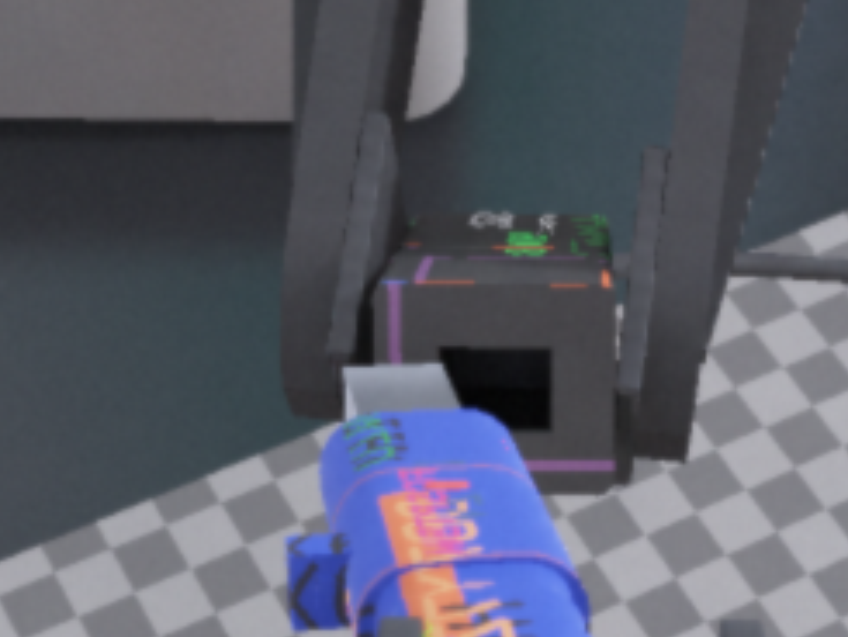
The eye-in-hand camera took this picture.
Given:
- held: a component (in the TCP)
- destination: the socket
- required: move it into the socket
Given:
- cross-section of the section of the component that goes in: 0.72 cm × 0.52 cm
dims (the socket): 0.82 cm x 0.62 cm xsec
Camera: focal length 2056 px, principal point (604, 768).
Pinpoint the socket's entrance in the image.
(495, 391)
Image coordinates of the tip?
(392, 398)
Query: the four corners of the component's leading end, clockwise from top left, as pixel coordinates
(342, 365), (440, 362), (441, 429), (344, 433)
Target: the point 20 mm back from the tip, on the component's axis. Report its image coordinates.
(426, 493)
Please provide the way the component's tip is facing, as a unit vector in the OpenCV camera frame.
[-0.20, -0.47, 0.86]
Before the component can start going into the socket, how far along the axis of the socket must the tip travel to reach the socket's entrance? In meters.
Unclear from nearly end-on: about 0.000 to 0.012 m. A look from the side would settle it.
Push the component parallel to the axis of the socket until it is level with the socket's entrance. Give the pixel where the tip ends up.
(395, 391)
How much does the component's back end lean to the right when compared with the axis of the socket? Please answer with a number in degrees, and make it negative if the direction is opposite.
11
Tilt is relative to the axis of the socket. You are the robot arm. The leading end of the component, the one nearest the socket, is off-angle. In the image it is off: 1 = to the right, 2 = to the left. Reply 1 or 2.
2
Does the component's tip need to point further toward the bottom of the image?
Yes
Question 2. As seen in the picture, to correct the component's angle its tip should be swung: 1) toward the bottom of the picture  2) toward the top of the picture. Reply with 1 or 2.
1
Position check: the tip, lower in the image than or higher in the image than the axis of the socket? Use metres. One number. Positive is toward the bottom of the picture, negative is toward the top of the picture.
0.000
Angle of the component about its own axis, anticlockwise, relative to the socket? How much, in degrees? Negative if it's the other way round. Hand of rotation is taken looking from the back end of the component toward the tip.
0
